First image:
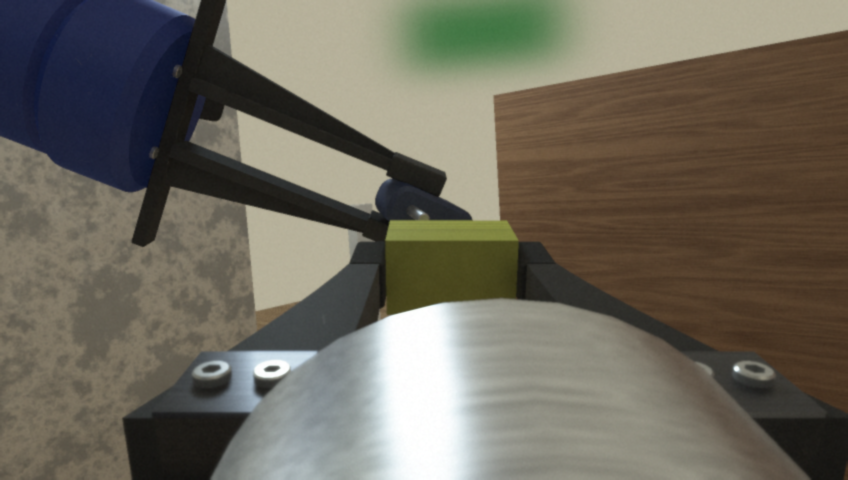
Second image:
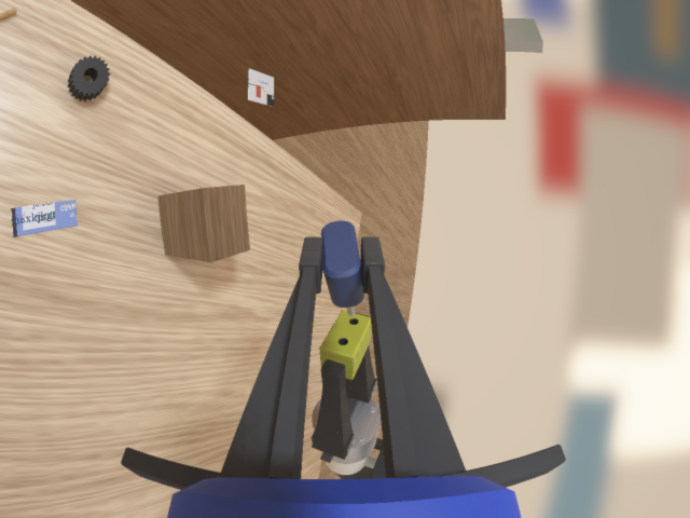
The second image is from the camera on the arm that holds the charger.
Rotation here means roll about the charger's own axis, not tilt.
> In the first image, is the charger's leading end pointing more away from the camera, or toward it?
Toward
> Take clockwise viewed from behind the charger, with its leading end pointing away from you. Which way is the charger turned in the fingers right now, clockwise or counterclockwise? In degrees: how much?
Counterclockwise, 4 degrees
